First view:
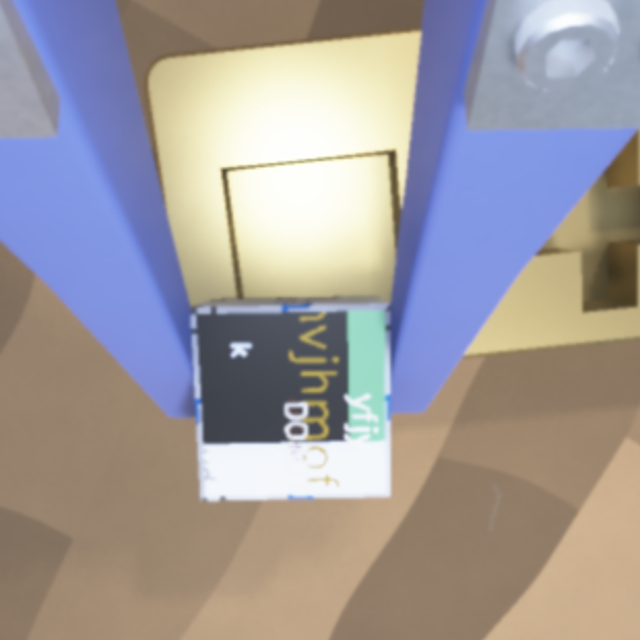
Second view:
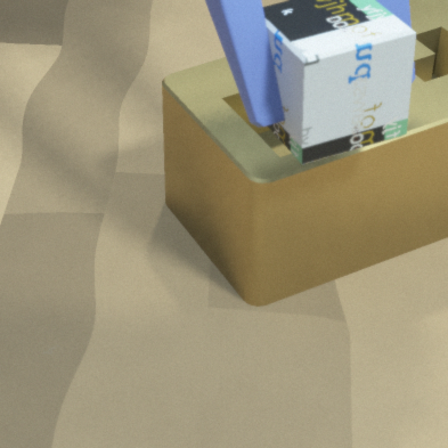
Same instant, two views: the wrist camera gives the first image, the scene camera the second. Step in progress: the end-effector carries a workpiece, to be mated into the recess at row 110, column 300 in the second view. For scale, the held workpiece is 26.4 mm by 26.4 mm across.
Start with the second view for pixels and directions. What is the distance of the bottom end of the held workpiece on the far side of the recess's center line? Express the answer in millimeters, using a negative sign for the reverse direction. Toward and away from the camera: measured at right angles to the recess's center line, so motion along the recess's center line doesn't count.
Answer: -19.5
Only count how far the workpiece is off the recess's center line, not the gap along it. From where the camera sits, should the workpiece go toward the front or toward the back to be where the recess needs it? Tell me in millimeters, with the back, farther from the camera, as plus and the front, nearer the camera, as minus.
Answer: +19.5 mm
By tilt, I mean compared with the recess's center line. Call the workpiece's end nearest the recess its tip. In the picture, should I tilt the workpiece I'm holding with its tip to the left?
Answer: Yes
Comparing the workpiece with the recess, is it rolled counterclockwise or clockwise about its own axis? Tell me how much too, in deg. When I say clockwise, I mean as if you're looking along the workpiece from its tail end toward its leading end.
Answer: Clockwise, 5 degrees
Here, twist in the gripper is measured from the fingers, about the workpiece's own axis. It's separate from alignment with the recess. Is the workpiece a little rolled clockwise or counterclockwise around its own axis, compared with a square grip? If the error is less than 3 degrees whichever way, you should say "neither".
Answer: neither
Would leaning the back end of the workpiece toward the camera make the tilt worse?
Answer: No
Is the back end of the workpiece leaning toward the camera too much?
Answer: No
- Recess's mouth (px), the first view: [317, 249]
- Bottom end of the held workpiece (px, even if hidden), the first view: [297, 378]
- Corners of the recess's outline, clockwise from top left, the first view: [219, 167], [396, 148], [409, 326], [243, 344]
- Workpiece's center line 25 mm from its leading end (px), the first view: [293, 402]
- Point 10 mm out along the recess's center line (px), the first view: [318, 252]
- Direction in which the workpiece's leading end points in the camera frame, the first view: [-0.02, -0.24, 0.97]
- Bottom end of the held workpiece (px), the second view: [326, 123]
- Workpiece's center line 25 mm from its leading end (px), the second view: [330, 28]
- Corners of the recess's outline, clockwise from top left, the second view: [221, 98], [318, 67], [382, 122], [280, 157]
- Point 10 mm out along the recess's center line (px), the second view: [302, 76]
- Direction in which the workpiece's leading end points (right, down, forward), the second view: [0.10, 0.76, 0.64]
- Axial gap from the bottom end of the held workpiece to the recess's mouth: 9.9 mm
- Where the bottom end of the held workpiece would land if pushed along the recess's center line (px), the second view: [323, 157]
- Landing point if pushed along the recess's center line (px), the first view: [297, 368]
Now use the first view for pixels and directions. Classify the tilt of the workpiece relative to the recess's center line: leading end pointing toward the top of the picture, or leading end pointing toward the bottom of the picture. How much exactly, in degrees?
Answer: Down, 3 degrees
